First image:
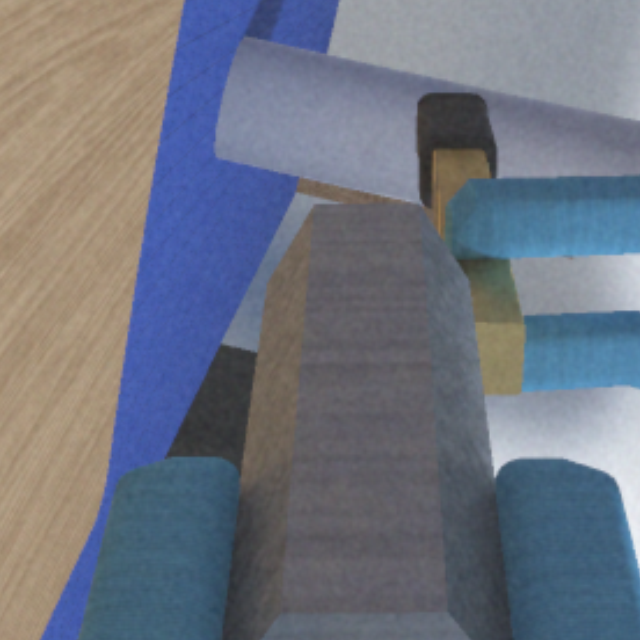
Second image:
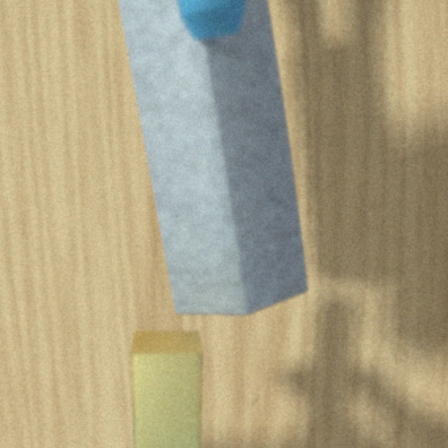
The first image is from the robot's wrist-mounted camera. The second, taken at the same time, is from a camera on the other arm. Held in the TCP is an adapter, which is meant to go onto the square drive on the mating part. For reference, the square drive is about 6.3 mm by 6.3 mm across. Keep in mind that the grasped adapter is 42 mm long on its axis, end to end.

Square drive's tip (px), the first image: x=484, y=359
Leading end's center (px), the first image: x=368, y=279
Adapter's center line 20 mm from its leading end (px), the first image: x=367, y=437
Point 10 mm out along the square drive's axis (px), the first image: x=491, y=414
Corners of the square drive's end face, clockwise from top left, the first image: x=446, y=322, x=525, y=323, x=521, y=395, x=443, y=394
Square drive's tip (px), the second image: x=166, y=341
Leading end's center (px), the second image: x=238, y=292
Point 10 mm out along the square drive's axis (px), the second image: x=166, y=234
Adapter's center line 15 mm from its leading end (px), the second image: x=215, y=149
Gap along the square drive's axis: 2.0 mm
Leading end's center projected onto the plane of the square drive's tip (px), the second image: x=237, y=311
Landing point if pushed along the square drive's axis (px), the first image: x=368, y=270
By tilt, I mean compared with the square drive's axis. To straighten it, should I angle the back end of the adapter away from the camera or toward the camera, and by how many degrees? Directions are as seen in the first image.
Toward the camera, 9.7 degrees
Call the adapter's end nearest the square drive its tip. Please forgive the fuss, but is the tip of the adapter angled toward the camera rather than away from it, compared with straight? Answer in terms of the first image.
Yes
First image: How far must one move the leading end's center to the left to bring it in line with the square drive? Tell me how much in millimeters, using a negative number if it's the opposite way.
-8.9
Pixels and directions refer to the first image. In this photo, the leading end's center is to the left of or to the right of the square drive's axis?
Left
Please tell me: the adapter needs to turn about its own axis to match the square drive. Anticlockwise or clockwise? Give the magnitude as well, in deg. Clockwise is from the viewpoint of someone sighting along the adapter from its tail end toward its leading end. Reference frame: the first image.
Clockwise, 1.1°
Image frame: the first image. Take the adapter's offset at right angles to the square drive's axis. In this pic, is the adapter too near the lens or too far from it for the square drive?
Too near
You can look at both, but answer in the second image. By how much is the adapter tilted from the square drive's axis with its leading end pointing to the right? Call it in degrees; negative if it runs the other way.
+9.6
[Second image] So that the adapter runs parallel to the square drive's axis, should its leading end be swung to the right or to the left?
Left
